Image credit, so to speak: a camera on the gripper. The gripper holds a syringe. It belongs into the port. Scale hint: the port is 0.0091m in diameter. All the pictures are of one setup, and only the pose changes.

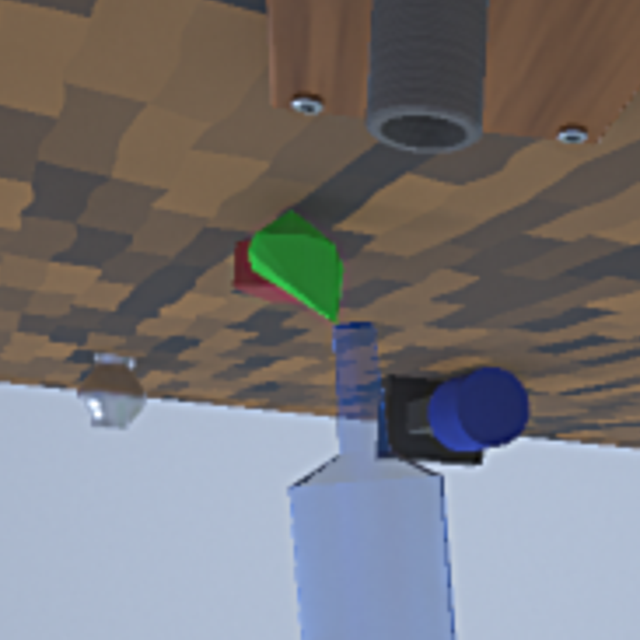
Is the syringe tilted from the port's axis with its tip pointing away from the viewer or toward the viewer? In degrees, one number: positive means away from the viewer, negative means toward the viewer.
-3
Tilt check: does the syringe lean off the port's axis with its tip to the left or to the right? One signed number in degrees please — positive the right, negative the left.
-8
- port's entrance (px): (423, 132)
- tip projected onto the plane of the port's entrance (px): (364, 128)

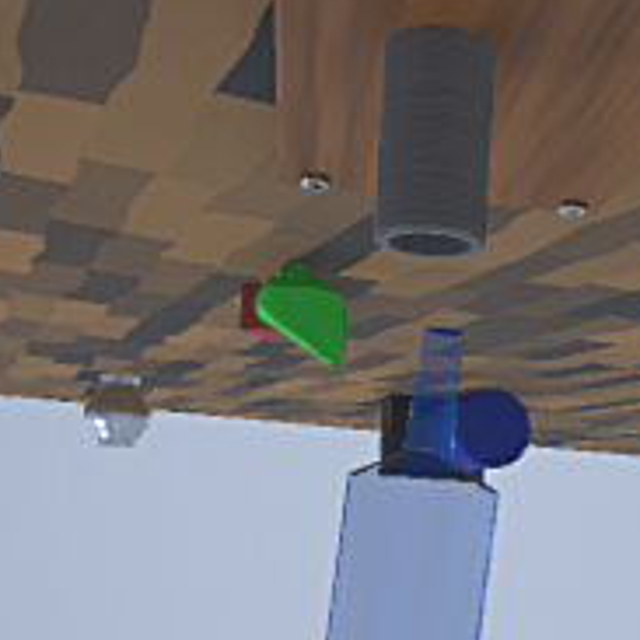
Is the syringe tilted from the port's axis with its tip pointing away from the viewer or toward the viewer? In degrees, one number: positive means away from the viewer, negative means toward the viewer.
0
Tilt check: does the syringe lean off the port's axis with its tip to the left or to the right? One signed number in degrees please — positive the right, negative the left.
+5
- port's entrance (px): (429, 244)
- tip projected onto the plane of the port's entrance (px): (449, 236)
